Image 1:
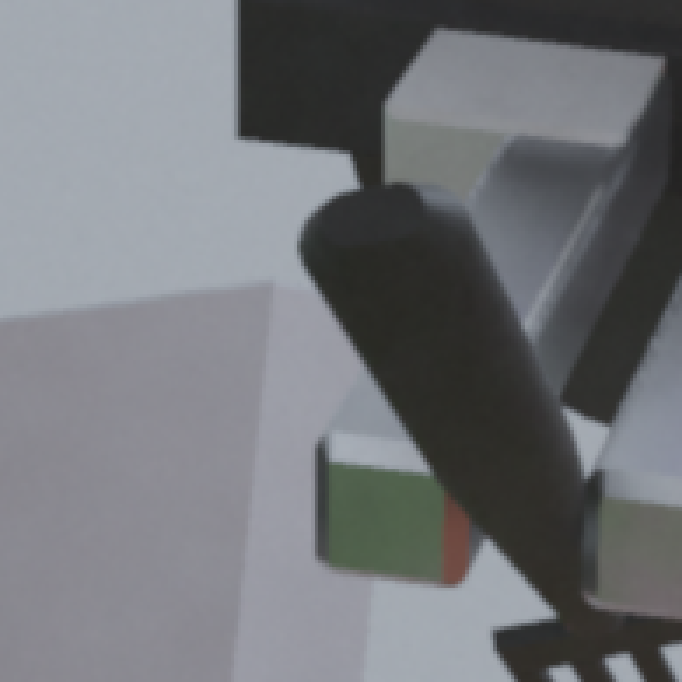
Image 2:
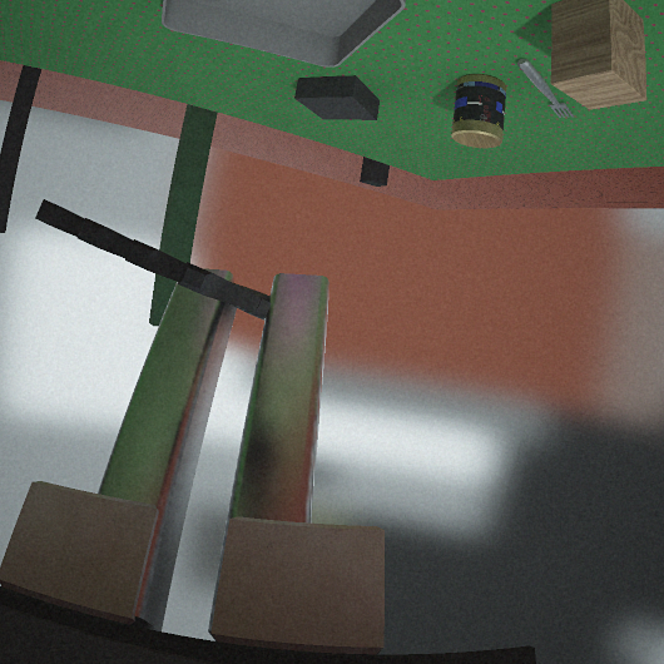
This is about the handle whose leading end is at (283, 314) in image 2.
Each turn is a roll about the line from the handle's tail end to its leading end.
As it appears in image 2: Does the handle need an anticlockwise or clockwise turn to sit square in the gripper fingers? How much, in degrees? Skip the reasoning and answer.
Anticlockwise, 19 degrees
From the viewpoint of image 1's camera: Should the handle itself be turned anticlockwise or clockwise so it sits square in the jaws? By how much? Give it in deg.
Clockwise, 19 degrees
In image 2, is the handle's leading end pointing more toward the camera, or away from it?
Away
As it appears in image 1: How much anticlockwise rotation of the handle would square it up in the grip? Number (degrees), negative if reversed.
-19
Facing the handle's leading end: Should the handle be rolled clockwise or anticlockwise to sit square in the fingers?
Clockwise
